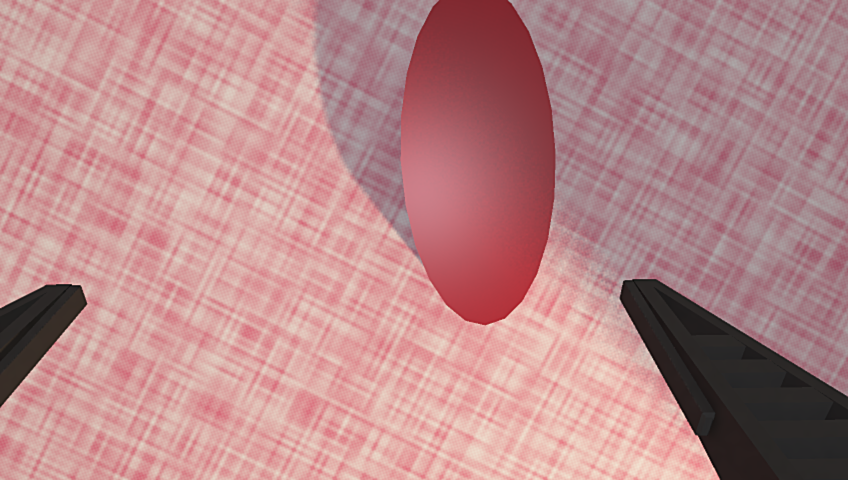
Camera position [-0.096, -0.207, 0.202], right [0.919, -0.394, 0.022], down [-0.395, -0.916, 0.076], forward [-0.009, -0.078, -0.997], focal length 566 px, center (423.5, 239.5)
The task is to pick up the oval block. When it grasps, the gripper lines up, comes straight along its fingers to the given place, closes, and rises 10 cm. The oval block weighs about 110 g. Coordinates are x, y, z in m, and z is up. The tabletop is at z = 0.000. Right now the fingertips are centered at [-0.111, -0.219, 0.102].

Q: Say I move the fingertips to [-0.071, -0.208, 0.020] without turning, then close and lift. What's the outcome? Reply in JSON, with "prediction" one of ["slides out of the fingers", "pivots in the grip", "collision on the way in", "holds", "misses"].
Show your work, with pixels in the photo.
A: Open fingertips: [332, 169] and [628, 167]
Their height above the table: 0.020 m
Way in: clear.
The fingers overlap it by 0.017 m from their tips.
Width at the pads: 0.045 m
Once gripped, the pads press on it head-on.
Weight: about 110 g
Center of mass: [472, 161]
The pads can hold that.
Answer: {"prediction": "holds"}

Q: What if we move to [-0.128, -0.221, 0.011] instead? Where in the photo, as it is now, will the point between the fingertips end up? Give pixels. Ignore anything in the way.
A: [339, 270]

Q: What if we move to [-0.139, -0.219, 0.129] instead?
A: [139, 409]
